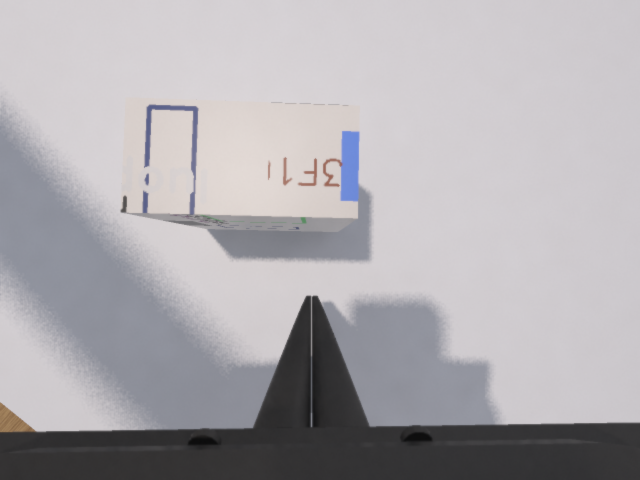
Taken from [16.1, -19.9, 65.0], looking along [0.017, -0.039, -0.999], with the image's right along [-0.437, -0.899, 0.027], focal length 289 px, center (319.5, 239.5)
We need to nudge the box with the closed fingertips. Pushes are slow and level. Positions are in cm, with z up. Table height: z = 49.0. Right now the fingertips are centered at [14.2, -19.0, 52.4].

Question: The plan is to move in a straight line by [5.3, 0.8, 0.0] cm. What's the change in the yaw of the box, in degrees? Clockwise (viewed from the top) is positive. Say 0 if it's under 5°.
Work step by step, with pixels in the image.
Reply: The push goes from [311, 299] to [243, 198].
In the image, it goes mostly up.
The center of mass is at [262, 184].
The push's line passes left of the center of mass.
Pushing up, left of the center of mass, turns it clockwise.
Answer: 19
